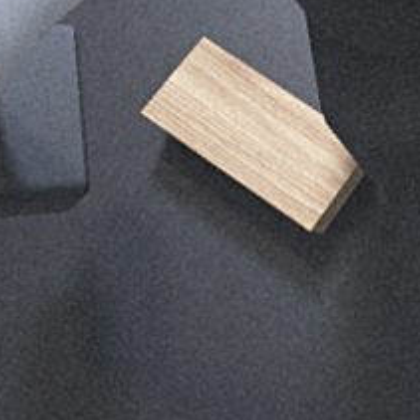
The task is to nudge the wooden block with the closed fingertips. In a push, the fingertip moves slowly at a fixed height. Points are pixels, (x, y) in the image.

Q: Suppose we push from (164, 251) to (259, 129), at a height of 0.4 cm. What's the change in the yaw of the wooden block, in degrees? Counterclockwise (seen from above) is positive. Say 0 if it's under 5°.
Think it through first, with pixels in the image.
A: In the image, it goes mostly up.
The center of mass is at (263, 136). Projected to the push's height, it's at (269, 140).
The push's line passes left of the center of mass.
Pushing up, left of the center of mass, turns it clockwise.
Answer: -36
